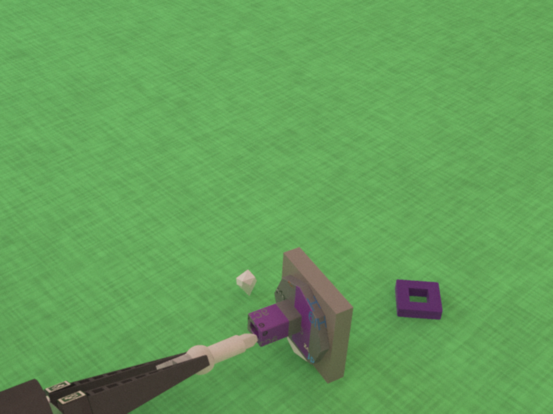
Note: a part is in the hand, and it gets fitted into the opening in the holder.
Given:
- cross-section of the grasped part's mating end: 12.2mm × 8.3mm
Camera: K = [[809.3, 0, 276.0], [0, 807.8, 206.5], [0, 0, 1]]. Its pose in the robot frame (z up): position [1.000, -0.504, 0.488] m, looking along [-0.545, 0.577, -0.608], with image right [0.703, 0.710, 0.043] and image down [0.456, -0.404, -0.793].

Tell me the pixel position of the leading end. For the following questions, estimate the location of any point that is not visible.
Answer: [255, 337]
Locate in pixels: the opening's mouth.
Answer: [254, 330]
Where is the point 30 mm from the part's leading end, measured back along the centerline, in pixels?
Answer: [219, 351]
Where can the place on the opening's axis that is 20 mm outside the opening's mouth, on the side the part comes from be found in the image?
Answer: [230, 339]
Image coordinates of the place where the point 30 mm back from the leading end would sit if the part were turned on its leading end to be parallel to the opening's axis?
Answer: [219, 351]
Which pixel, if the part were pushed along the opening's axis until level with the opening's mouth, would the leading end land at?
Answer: [258, 336]
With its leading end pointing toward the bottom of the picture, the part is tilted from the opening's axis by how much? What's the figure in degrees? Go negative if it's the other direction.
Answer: -1
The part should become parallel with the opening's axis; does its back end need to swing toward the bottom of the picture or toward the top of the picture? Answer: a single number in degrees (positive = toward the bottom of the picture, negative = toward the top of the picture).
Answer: -1
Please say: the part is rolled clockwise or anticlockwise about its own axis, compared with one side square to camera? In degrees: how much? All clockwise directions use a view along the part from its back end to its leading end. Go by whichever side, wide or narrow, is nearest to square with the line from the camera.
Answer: Unclear from this view: somewhere between 23° clockwise and 6° anticlockwise. I'd look again from closer, or from another side.
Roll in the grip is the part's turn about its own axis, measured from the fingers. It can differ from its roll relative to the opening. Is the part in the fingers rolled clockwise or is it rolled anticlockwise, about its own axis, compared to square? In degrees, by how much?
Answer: Can't tell exactly from this view: somewhere between 28° clockwise and 1° anticlockwise. A closer look or another angle would help.
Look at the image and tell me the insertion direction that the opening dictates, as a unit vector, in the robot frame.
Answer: [0.26, 0.97, 0.00]
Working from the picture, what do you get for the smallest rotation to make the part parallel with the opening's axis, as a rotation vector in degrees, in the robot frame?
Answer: [0, 0, -2]
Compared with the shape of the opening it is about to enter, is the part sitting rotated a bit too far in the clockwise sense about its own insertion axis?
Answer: No
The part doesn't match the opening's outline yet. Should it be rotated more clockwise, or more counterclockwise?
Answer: It should be rotated more clockwise.
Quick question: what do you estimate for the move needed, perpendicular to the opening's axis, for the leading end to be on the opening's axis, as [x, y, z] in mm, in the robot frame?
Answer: [-6.7, 1.8, -0.3]
